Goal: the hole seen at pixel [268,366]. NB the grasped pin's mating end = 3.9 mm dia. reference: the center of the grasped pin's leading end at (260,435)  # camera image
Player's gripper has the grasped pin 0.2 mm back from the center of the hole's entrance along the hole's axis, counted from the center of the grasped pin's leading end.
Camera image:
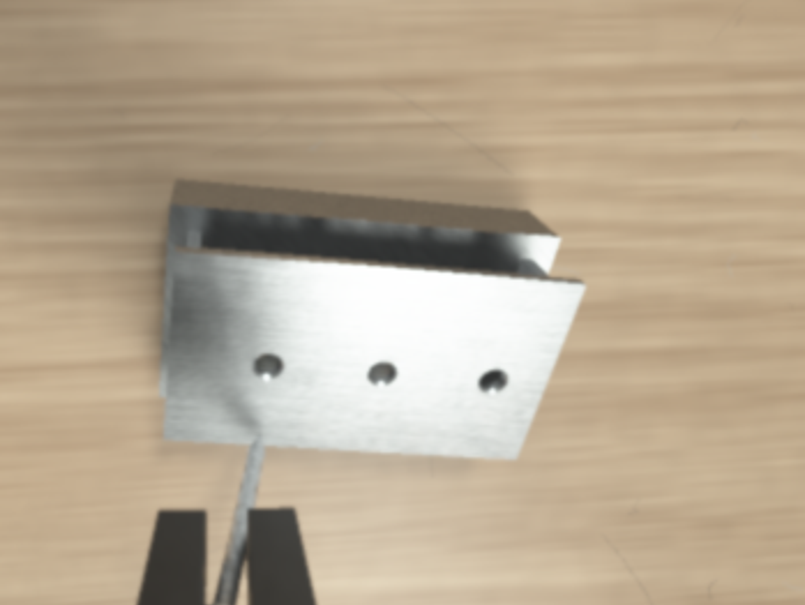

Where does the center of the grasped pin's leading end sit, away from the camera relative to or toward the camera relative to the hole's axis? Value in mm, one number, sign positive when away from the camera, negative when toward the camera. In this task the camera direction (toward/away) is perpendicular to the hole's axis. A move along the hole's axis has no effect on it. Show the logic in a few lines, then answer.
Tip at (260,435), hole at (268,366)
Gap along the axis ≈ 0.2 mm
Pushed straight in, it lands at (260,434)
Its miss has a component of 67.1 px away from the camera
Scale that way ≈ 3.35 px/mm
Offset = 67.1 / 3.35 = 20.0 mm
Final answer: 20.0
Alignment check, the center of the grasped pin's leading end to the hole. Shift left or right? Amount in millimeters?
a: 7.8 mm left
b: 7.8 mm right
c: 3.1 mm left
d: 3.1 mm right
d
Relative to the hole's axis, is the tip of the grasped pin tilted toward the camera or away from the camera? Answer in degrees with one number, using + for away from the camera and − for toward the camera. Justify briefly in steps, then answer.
Tip at (260,435)
30 mm back along its center line: (241,526)
If it were straight, that would be at (268,547)
The difference has a component of 19.0 px toward the camera
At about 3.54 px/mm, that's 19.0 / 3.54 = 5.4 mm
Its tail end leans asin(5.4 / 30) = 10° that way, so its tip points away from the camera
Final answer: 10
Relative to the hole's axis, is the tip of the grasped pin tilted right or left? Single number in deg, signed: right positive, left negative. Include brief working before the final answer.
Tip at (260,435)
30 mm back along its center line: (241,526)
If it were straight, that would be at (268,547)
The difference has a component of 24.9 px left
At about 5.16 px/mm, that's 24.9 / 5.16 = 4.8 mm
Its tail end leans asin(4.8 / 30) = 9° that way, so its tip points right
Final answer: 9
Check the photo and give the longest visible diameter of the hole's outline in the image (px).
27
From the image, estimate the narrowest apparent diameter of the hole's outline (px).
22
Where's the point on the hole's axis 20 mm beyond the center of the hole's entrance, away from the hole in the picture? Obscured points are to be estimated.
(274,430)
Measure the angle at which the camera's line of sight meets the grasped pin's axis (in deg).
35
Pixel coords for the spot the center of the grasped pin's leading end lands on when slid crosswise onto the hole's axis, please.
(268,367)
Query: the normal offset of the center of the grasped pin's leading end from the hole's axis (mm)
20.3
